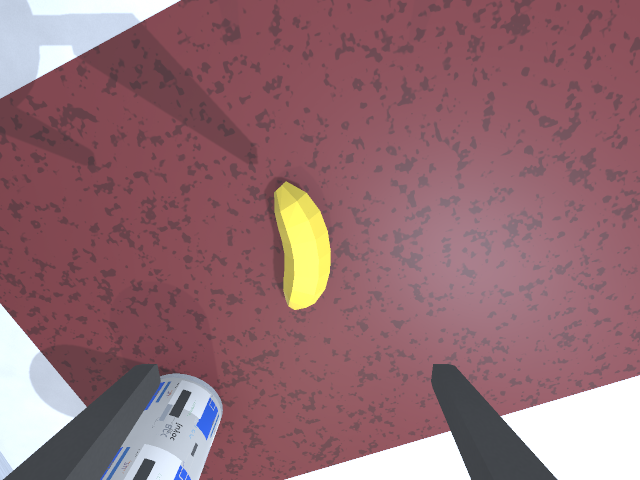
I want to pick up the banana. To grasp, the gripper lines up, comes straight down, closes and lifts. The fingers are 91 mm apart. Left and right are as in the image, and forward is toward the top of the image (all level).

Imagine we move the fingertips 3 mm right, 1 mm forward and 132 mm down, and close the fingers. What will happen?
It's held firmly, and lifts cleanly.

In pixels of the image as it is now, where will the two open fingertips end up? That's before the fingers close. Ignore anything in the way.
[252, 242] and [376, 241]

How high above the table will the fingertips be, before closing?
5 mm
